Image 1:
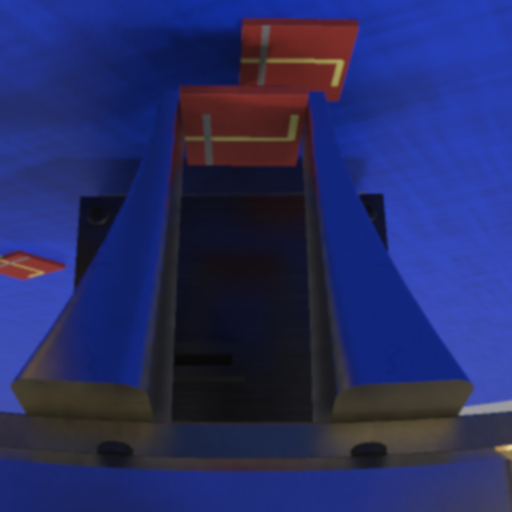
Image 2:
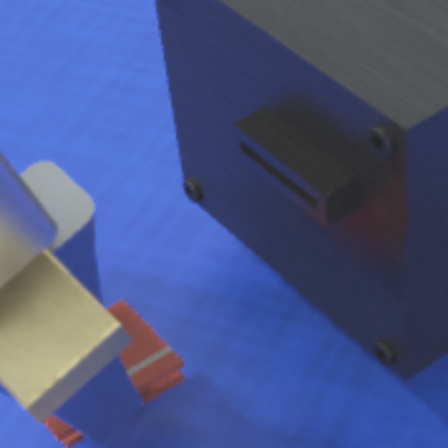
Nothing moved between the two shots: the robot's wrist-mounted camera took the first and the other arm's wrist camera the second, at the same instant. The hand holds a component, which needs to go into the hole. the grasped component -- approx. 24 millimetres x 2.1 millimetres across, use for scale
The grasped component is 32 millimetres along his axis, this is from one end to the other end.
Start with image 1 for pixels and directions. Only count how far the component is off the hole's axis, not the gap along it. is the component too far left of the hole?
no
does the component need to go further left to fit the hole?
yes
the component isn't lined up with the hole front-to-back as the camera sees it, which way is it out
back, away from the camera
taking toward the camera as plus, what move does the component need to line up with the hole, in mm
+37 mm
